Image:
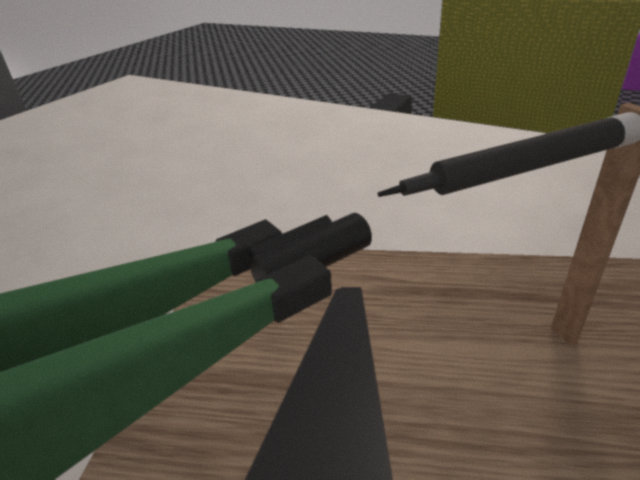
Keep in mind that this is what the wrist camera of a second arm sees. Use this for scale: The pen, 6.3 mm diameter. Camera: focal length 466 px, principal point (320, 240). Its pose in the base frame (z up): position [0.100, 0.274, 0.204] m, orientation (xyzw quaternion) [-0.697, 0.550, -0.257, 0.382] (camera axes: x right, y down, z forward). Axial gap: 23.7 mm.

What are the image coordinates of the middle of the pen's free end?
(378, 194)
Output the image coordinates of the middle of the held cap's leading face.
(360, 229)
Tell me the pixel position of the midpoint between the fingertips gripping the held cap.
(297, 254)
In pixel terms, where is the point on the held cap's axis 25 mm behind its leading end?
(276, 268)
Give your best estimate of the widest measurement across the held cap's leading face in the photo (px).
37 px
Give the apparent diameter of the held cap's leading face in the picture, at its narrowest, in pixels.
20 px
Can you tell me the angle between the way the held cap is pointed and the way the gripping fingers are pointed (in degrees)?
0°
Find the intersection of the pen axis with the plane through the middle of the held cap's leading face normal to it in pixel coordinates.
(314, 211)
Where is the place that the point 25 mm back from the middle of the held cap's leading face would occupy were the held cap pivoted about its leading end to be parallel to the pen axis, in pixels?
(266, 256)
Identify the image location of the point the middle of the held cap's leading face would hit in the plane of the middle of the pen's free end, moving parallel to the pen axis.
(440, 206)
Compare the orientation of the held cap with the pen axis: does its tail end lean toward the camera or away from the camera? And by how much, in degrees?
toward, 12°
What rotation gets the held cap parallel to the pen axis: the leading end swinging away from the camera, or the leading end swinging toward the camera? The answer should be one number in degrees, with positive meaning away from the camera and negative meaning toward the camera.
-12
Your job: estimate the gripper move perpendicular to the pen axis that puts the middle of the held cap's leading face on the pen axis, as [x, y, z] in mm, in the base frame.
[27.9, 21.2, -14.0]
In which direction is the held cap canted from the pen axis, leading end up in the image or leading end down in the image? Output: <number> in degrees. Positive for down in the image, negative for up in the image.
-7
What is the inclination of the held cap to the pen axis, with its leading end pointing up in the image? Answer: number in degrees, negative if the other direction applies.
7
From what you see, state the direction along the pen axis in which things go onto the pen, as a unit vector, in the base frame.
[0.61, -0.80, 0.00]
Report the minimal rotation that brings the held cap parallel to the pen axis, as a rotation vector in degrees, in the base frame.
[-1, 0, -14]
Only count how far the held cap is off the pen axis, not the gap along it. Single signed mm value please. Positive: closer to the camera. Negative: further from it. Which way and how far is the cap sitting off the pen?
36.9
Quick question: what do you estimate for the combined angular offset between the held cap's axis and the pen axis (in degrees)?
14°
